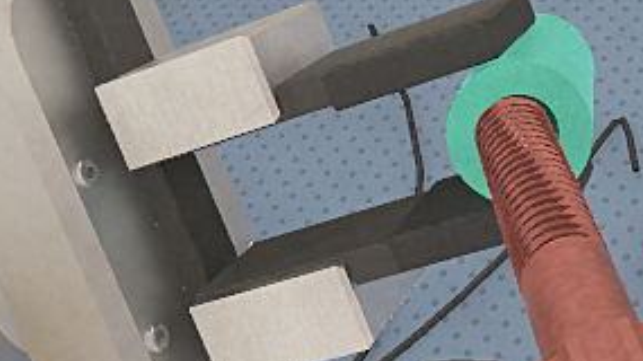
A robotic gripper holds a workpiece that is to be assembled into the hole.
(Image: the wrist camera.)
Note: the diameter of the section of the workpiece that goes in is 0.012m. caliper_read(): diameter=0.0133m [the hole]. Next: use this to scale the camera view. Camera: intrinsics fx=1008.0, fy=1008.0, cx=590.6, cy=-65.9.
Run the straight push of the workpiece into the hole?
No. Swing the workpiece's rear end 19° to the left and 10° nearer to the camera, pivoting on its tip. Move the workpiece 1.4 mm to the right and 4.1 mm further from the camera. Then slide it straight in.
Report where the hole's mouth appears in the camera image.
[519, 133]
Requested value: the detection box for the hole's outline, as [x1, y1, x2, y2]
[479, 94, 559, 172]
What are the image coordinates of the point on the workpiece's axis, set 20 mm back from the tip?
[539, 202]
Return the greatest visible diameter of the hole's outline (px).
80
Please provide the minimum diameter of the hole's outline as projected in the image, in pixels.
77
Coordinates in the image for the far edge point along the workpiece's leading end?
[500, 162]
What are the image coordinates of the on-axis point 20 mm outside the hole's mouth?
[509, 172]
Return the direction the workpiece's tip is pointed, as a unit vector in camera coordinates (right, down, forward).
[-0.26, -0.32, 0.91]
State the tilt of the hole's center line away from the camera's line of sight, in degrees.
17
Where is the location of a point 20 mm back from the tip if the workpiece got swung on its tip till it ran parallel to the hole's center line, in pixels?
[498, 171]
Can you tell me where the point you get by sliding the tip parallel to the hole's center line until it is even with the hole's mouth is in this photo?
[517, 108]
